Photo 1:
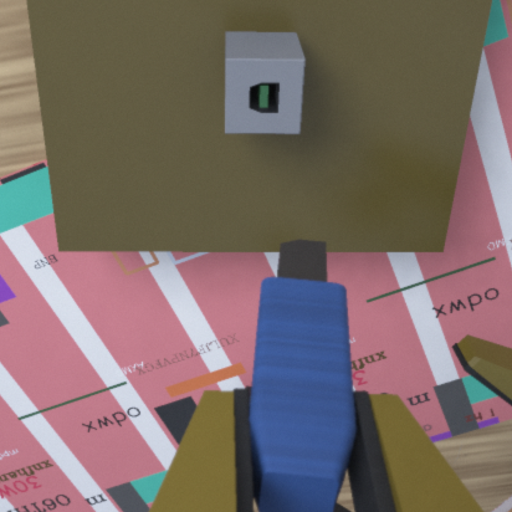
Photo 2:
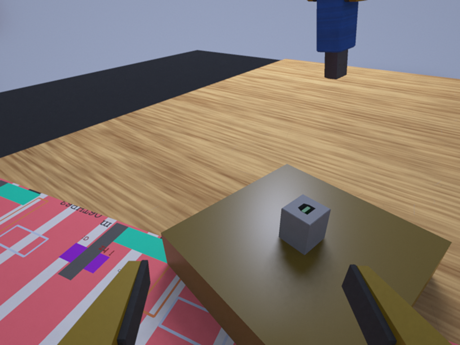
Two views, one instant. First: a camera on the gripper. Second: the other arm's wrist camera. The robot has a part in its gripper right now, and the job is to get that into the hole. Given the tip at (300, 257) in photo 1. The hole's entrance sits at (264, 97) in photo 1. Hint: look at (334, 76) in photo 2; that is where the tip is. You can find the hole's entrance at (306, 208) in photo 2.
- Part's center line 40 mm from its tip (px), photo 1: (297, 480)
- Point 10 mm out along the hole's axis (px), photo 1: (266, 112)
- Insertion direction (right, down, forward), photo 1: [-0.03, -0.47, 0.88]
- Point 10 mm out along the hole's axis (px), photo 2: (308, 195)
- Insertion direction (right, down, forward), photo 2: [0.02, 0.84, 0.54]
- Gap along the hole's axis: 79.0 mm
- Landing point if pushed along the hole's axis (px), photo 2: (311, 207)
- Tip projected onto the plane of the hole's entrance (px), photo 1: (271, 86)
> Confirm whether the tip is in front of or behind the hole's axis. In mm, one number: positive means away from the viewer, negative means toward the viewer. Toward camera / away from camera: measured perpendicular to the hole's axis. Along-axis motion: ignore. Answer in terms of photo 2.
+2.0
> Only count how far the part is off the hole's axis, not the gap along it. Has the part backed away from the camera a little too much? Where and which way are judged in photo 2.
Yes
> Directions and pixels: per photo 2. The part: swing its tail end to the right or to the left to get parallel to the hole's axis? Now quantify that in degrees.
Right, 7.6°
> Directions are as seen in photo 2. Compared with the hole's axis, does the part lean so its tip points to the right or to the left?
Right
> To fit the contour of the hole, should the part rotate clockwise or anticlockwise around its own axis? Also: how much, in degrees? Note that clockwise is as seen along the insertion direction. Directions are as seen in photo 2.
Anticlockwise, 2.3°
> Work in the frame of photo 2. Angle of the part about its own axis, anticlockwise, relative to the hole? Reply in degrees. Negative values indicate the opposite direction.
-2.3
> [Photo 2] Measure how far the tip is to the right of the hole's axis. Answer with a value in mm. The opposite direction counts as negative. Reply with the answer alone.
+3.2
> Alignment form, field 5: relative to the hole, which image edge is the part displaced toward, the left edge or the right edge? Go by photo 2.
Right edge
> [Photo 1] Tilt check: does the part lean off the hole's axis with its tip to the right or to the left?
Right
